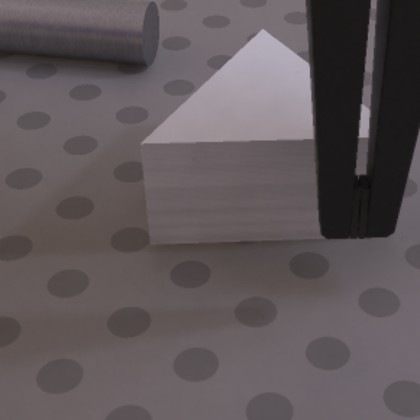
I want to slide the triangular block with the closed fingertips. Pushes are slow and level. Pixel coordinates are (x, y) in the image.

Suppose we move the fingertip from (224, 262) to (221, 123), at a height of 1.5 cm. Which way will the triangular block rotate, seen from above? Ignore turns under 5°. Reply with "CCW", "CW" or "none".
CW
